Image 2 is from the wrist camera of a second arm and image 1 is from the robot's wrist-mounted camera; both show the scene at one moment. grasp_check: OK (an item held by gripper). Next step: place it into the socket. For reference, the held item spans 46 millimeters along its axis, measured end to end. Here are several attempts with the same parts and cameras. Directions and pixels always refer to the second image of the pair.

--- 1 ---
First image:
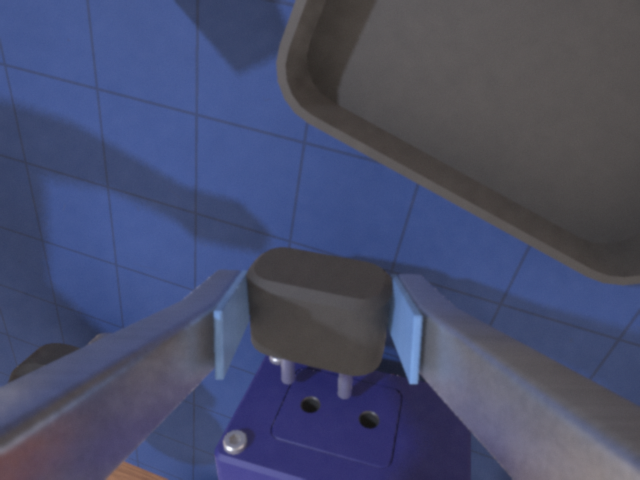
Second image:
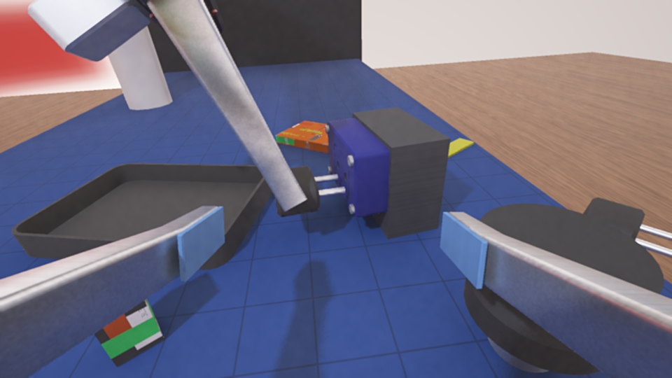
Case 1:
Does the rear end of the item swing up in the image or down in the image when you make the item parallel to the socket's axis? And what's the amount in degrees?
down, 1°
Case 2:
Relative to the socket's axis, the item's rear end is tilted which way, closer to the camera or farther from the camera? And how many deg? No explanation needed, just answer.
0°
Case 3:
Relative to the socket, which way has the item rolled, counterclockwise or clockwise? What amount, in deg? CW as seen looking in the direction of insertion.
0°
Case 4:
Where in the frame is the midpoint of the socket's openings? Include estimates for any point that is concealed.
(341, 170)
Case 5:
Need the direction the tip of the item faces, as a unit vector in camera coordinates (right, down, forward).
[0.97, -0.15, 0.20]

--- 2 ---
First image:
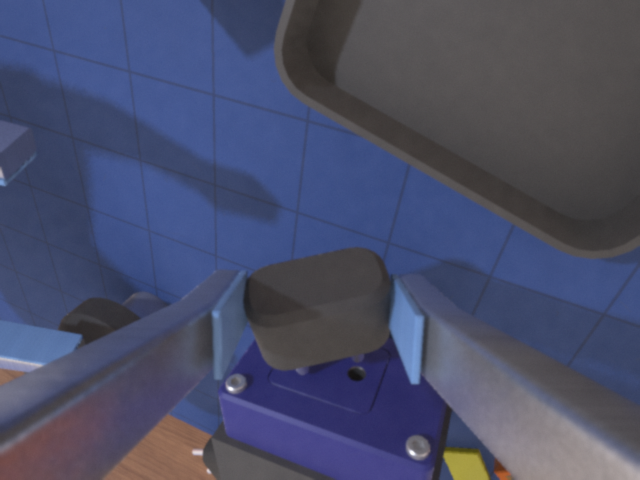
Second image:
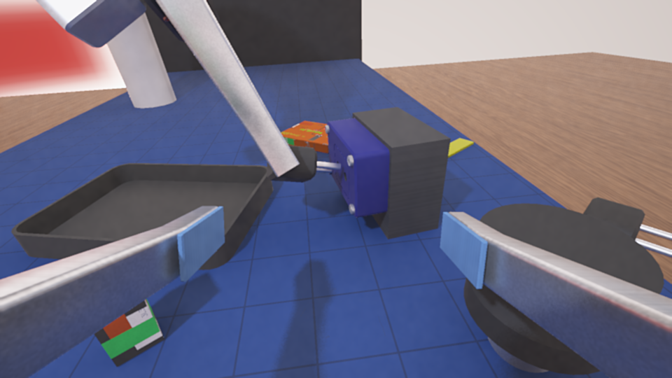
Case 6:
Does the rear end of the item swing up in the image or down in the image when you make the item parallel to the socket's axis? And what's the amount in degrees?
down, 13°
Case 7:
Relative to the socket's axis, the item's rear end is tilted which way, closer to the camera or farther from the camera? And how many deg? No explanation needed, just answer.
closer, 7°
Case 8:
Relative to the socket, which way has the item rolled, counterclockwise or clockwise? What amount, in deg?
counterclockwise, 32°
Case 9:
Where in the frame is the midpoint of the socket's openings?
(341, 170)
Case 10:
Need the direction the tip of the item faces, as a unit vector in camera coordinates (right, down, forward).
[0.95, 0.06, 0.32]
